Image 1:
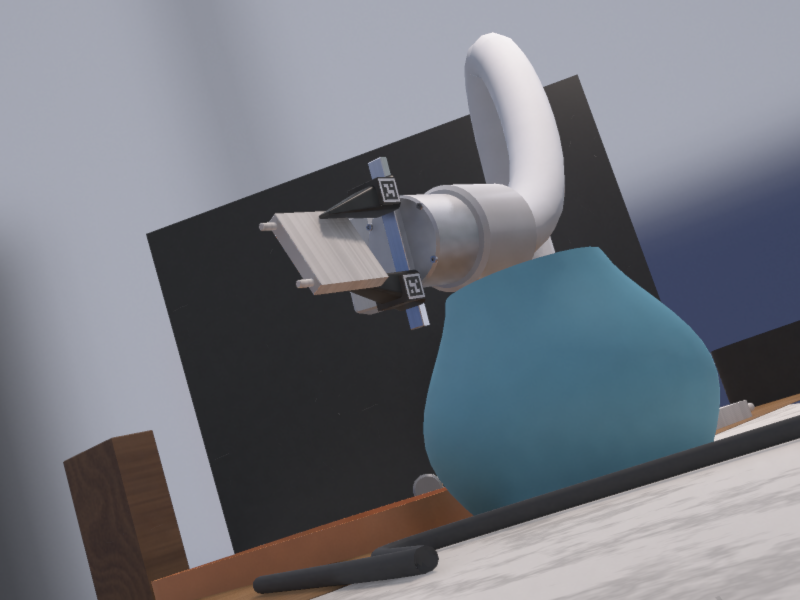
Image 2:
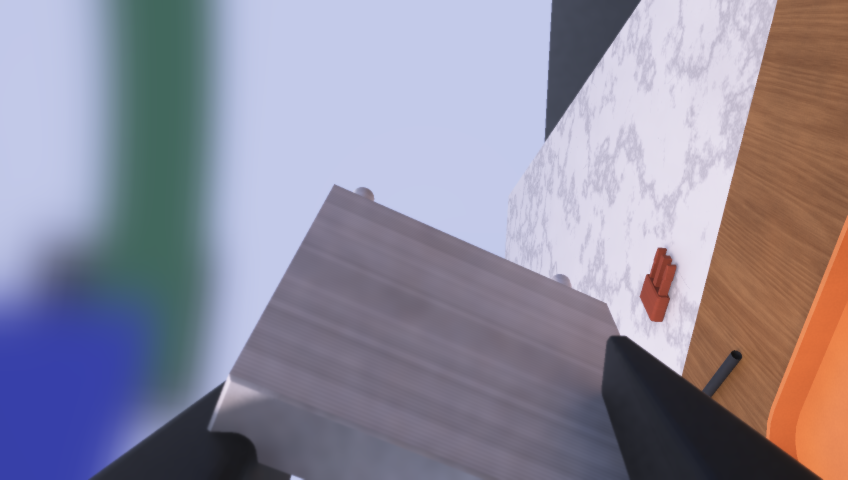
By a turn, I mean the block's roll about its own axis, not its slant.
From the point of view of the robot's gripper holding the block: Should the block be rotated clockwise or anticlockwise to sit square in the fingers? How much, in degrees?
25 degrees anticlockwise
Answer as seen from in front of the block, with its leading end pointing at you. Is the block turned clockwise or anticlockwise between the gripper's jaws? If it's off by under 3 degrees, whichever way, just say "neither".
anticlockwise
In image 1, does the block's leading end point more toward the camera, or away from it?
toward
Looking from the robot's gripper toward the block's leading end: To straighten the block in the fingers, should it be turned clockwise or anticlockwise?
anticlockwise
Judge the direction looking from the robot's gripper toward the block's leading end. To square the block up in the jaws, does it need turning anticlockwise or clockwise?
anticlockwise
